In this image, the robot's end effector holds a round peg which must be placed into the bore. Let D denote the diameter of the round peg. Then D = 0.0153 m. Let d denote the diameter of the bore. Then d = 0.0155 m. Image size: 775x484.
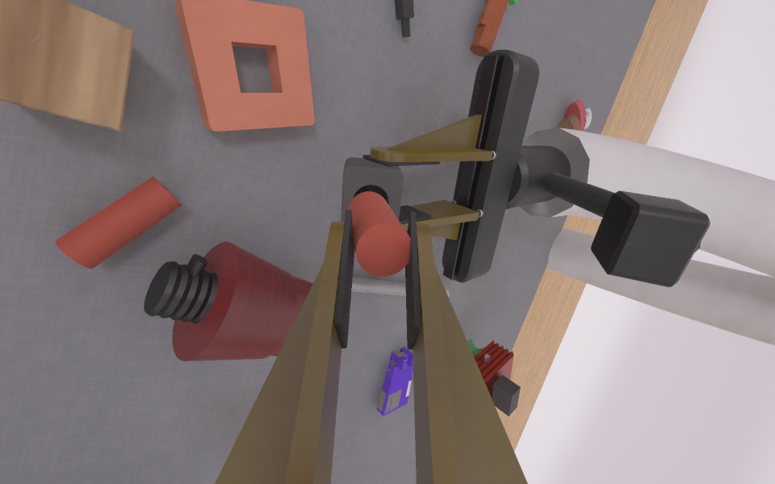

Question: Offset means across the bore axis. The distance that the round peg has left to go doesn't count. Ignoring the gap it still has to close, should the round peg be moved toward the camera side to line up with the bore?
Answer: No
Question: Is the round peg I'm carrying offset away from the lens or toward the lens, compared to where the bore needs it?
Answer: It's offset toward the lens.
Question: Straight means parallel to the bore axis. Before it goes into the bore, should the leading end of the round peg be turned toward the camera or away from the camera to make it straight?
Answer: toward
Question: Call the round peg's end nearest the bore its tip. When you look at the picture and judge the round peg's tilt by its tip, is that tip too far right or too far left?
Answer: The tip is too far left.
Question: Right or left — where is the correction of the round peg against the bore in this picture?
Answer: Right
